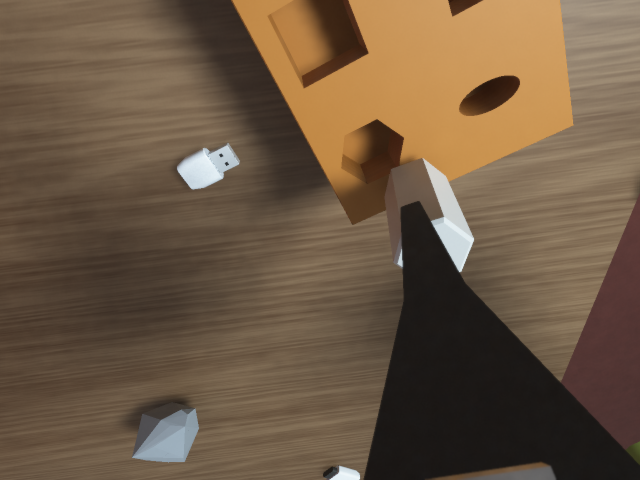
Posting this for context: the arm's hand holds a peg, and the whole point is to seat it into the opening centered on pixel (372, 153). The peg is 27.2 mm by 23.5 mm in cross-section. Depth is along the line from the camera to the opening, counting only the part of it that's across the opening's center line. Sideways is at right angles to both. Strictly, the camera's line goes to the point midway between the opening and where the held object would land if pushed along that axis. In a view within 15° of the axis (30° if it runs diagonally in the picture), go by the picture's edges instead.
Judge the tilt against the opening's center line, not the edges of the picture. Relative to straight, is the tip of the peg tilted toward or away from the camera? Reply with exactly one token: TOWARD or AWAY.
AWAY
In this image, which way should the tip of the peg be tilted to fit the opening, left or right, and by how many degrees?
Left, 7 degrees
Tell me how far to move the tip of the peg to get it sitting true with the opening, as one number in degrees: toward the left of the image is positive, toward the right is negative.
7°
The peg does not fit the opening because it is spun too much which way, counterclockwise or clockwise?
clockwise
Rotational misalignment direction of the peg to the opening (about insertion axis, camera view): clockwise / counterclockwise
clockwise
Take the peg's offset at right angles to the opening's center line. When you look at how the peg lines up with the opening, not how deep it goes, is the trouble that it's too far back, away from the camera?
Yes
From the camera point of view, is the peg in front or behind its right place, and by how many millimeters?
Behind, 22.2 mm
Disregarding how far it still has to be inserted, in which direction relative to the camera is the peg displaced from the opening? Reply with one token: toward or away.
away
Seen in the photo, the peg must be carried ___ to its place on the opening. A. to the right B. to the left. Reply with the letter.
B
